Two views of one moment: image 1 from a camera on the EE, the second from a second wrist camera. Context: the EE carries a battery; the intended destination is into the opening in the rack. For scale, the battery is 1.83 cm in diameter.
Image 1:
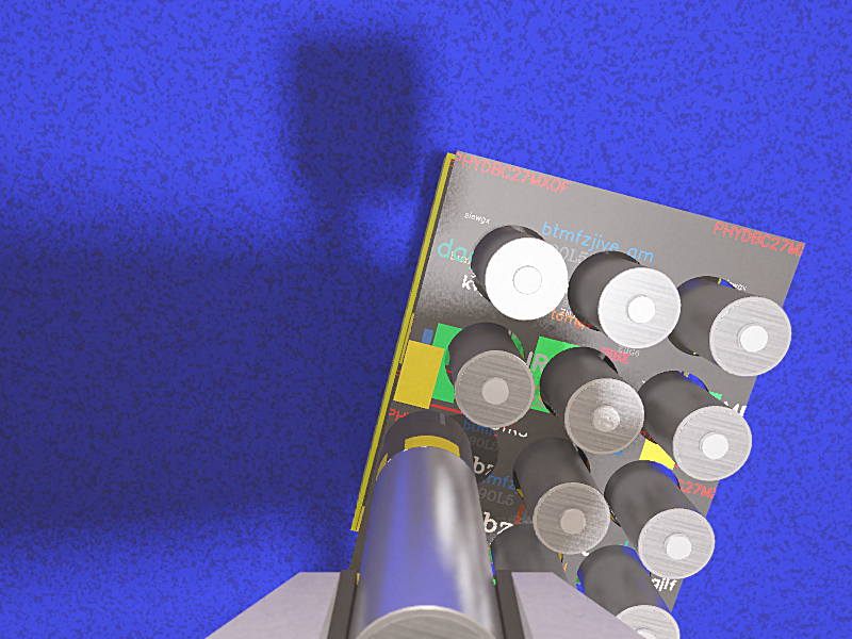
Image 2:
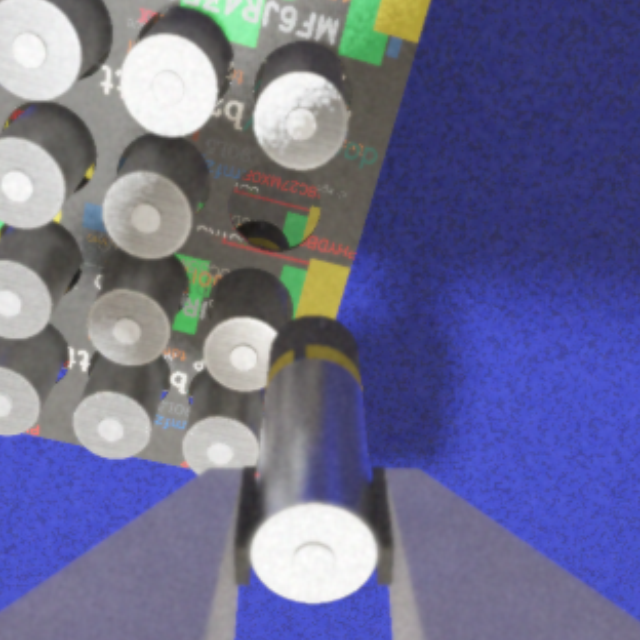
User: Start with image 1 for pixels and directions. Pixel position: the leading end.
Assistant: (426, 452)

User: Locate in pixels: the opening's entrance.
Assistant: (459, 451)

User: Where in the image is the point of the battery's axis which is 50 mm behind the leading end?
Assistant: (426, 600)

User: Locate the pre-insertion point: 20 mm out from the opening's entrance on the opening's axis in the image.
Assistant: (463, 483)

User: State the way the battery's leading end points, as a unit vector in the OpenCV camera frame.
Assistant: [0.00, -0.19, 0.98]

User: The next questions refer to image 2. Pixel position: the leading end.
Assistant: (313, 354)

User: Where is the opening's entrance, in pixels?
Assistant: (274, 208)

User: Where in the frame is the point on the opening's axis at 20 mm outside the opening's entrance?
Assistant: (271, 238)

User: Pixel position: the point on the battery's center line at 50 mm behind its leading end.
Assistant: (313, 496)

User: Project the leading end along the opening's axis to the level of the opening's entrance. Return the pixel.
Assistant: (313, 276)

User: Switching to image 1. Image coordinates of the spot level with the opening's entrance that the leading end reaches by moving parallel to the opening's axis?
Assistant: (426, 392)

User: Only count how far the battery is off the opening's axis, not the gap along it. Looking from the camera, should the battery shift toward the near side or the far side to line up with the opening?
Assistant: Far side

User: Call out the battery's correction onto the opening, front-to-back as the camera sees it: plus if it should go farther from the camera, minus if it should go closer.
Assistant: +17.4 mm

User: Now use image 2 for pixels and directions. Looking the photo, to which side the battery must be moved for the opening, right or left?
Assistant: Left

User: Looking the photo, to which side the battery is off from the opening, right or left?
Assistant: Right

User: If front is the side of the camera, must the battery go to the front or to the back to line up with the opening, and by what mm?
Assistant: To the front, 16.2 mm.

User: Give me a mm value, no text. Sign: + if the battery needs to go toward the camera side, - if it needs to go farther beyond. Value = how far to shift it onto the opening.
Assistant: 16.2
